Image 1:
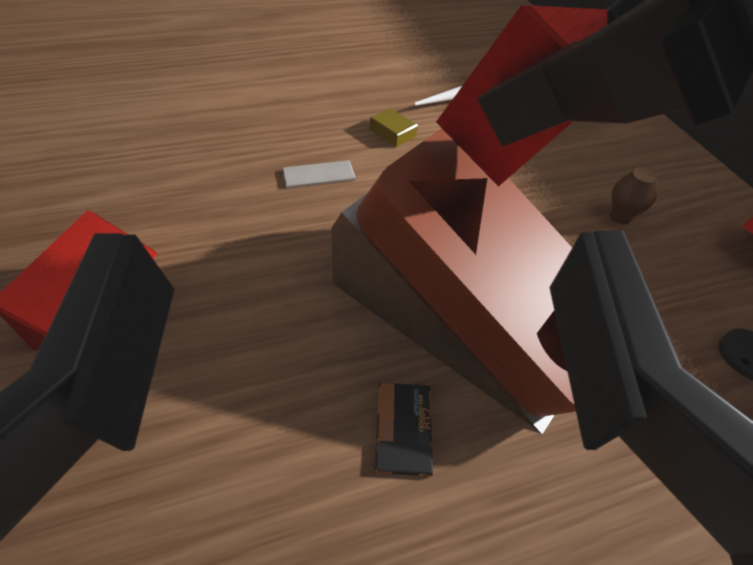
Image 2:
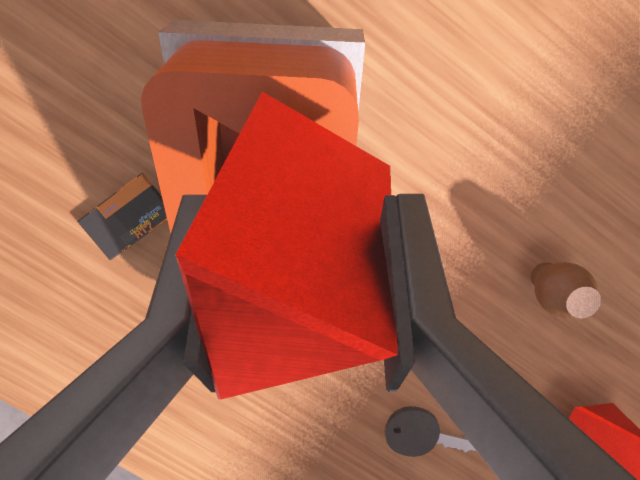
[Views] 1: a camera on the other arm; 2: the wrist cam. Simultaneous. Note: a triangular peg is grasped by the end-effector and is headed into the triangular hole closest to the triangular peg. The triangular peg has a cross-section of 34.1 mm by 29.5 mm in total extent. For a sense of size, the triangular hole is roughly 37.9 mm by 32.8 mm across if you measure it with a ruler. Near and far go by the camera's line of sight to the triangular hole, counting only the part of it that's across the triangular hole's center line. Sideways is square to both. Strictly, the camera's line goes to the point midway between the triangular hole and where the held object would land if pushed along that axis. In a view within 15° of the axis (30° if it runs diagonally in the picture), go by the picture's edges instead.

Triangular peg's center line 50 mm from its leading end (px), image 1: (567, 48)
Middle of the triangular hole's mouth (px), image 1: (458, 204)
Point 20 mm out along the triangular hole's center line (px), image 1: (487, 176)
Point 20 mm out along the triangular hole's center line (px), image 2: (228, 217)
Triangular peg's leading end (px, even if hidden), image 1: (479, 143)
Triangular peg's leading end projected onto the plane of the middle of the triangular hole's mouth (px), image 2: (311, 138)
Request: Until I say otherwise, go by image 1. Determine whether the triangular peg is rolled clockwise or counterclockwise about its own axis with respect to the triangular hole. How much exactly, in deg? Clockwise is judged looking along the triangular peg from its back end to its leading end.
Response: Counterclockwise, 3°
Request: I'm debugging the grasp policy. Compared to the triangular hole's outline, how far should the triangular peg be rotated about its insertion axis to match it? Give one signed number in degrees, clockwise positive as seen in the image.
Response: 3°
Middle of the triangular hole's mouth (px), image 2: (242, 174)
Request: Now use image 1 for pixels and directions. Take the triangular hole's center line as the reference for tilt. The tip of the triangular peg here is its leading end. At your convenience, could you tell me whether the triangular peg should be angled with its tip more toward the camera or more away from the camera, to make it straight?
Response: Toward
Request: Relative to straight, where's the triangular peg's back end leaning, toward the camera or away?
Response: It's leaning toward the camera.
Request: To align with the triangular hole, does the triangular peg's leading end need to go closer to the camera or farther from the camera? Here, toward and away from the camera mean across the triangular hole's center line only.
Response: Closer
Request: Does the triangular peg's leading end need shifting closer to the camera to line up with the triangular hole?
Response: Yes
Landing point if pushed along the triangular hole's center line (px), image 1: (464, 159)
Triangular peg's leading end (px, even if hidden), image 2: (309, 159)
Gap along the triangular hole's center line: 1.09 cm
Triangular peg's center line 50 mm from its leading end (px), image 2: (270, 317)
